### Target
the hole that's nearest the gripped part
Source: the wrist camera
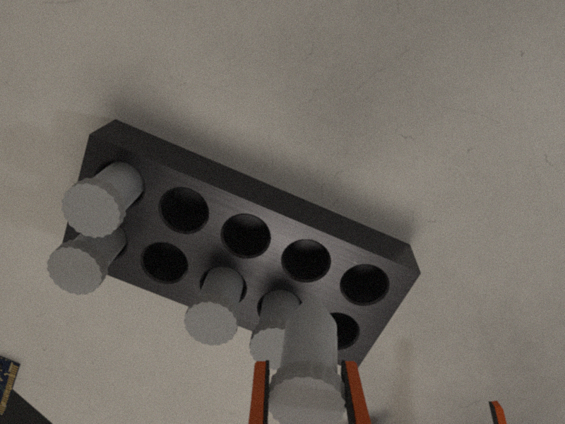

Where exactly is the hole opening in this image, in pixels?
(305, 261)
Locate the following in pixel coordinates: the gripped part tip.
(312, 300)
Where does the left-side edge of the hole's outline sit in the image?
(283, 260)
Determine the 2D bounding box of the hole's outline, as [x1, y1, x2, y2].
[283, 241, 328, 280]
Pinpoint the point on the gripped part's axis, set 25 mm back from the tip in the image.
(310, 343)
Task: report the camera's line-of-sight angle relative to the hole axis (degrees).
30
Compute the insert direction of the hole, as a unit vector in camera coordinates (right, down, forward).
[0.07, -0.41, 0.91]
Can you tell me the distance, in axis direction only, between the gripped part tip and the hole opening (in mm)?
35
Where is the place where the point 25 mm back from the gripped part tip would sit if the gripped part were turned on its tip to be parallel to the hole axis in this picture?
(312, 341)
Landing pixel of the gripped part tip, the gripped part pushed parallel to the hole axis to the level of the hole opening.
(313, 256)
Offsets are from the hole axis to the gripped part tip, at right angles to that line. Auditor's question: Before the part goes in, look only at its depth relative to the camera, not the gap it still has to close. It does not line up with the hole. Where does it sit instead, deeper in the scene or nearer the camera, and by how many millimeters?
Nearer the camera, 3 mm
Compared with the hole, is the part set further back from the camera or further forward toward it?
Further forward
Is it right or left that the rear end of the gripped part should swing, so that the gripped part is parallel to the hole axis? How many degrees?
2° right
